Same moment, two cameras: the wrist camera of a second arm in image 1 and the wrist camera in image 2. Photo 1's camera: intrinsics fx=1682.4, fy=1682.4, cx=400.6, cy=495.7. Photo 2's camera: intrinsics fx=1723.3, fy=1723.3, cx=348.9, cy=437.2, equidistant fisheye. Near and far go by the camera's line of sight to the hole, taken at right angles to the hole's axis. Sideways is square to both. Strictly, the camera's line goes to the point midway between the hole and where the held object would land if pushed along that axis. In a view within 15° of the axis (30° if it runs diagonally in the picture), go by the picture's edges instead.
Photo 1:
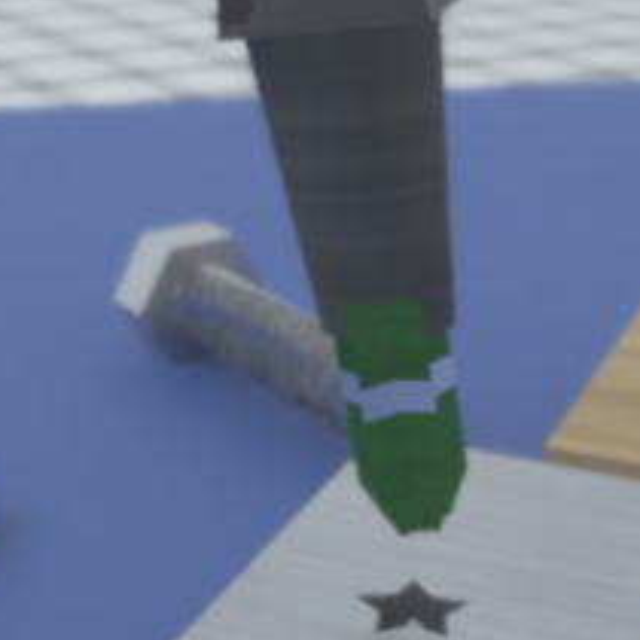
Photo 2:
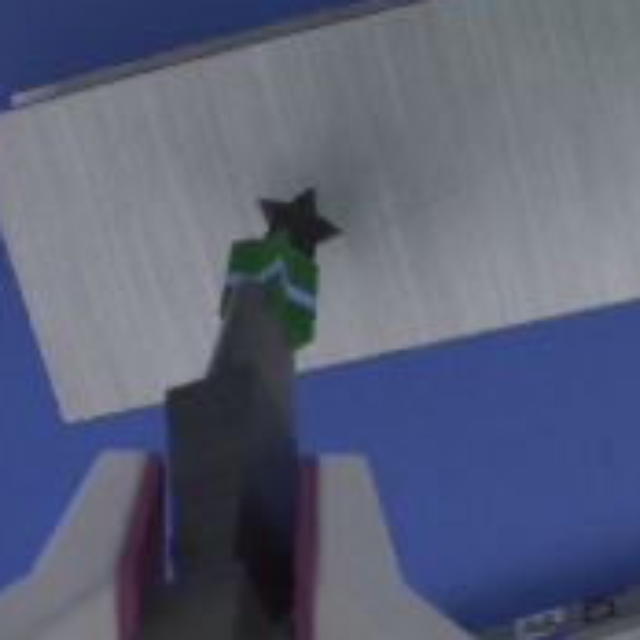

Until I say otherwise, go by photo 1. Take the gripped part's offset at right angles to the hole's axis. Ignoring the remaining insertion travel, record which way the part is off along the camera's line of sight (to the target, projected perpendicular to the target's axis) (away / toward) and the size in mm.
Away, 1 mm

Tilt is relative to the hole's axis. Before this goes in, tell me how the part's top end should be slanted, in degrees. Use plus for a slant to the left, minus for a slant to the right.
-10°

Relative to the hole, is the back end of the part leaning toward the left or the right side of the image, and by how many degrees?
Toward the left side, 10 degrees

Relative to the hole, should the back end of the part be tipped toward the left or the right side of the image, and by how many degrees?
Toward the right side, 10 degrees
